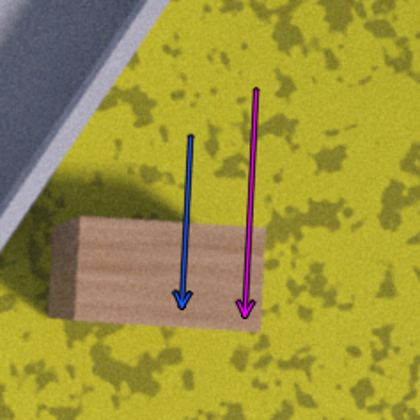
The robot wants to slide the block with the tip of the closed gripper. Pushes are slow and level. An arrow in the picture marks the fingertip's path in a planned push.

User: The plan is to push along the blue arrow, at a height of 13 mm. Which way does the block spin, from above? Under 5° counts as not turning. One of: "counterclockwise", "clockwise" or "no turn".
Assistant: clockwise
